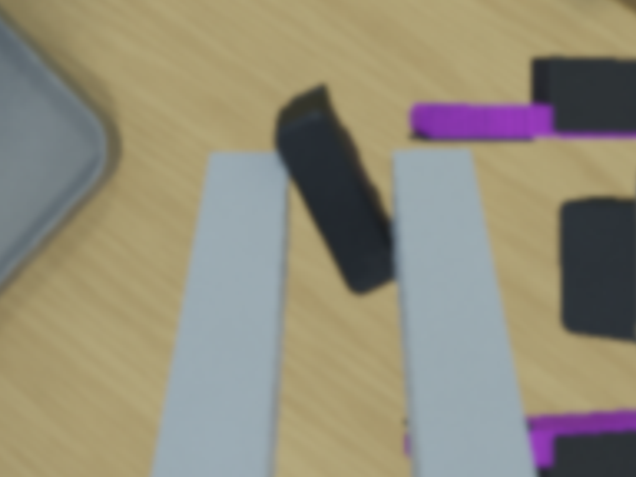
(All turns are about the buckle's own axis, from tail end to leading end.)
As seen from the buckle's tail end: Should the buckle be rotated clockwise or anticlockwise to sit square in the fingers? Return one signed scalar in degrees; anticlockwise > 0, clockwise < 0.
-25
